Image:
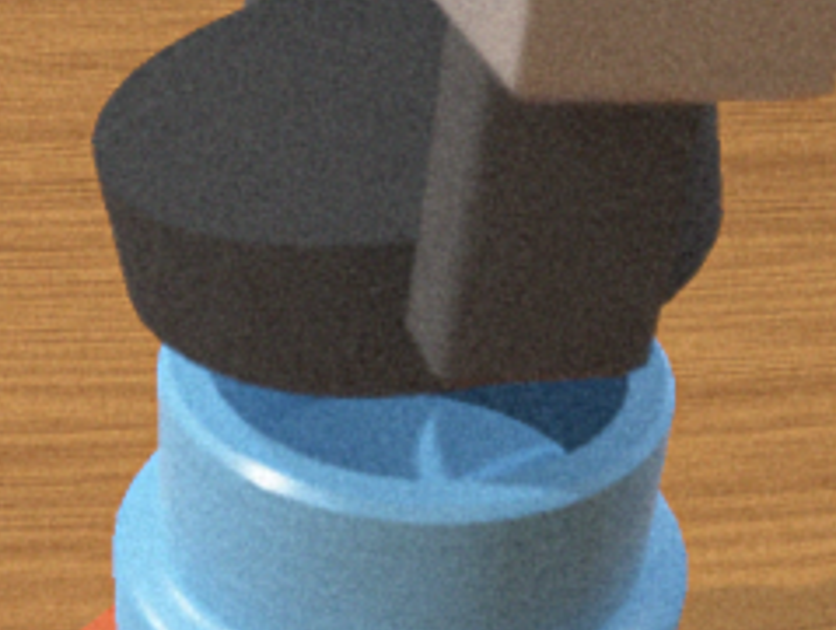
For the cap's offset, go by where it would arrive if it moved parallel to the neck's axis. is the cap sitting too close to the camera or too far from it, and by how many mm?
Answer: too far from the camera, 1.8 mm
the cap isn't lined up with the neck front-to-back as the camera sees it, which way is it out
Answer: back, away from the camera
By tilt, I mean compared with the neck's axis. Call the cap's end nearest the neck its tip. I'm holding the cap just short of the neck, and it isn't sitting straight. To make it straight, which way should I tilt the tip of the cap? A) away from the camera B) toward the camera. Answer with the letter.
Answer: B
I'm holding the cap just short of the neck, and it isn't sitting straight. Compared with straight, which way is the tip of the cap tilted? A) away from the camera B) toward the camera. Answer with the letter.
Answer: A
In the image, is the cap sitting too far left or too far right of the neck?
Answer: Left
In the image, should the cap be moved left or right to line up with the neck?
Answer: Right
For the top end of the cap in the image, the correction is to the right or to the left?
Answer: right
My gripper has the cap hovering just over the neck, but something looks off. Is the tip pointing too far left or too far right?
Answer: Too far right.
